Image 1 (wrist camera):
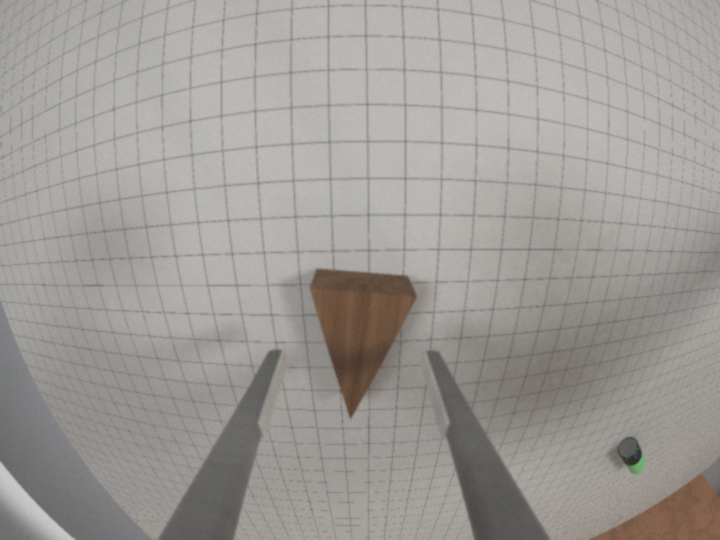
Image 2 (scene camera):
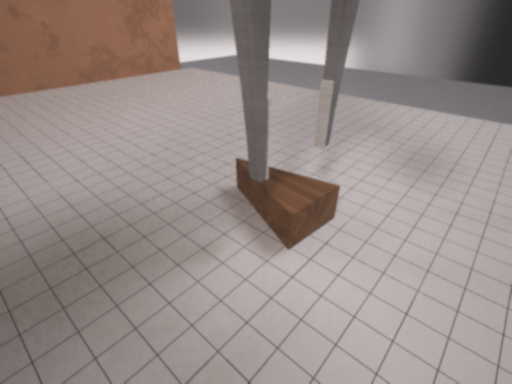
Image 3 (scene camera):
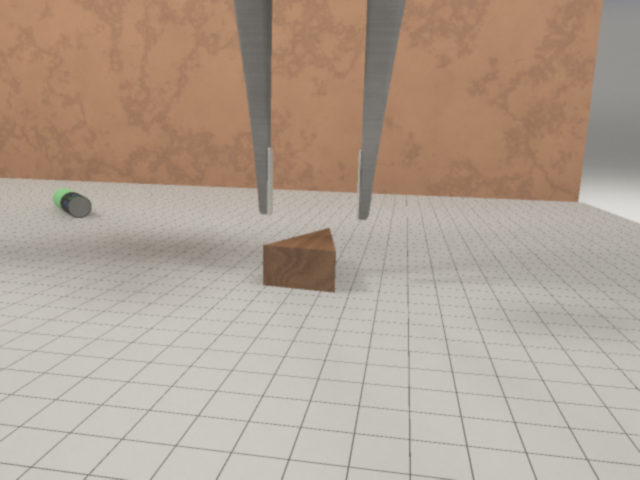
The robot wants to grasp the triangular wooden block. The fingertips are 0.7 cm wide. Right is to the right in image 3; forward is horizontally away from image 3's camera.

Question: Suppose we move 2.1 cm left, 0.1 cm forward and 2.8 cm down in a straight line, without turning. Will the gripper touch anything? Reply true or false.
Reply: true
